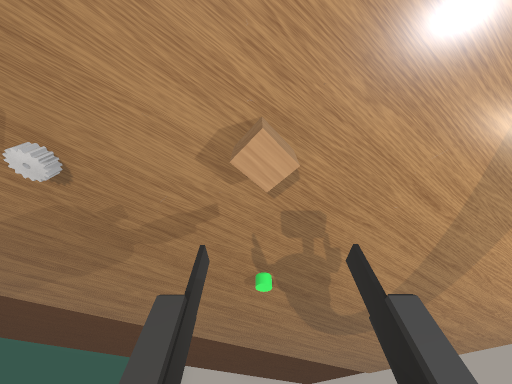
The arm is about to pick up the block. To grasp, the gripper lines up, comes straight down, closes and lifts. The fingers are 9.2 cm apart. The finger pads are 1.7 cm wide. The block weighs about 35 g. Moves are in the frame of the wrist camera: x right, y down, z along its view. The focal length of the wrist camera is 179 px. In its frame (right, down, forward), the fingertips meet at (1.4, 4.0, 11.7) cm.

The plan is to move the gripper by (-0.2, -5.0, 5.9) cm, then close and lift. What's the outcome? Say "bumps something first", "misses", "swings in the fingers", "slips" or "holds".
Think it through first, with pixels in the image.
Open fingertips: (221, 181) and (314, 180)
Their height above the table: 1.8 cm
Way in: clear.
The fingers overlap it by 1.7 cm from their tips.
They meet a corner or a slope.
That's too steep for friction to hold.
Answer: slips

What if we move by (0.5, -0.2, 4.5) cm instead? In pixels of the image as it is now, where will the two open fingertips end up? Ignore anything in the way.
(227, 234) and (328, 233)

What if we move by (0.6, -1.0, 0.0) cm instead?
(217, 237) and (358, 236)
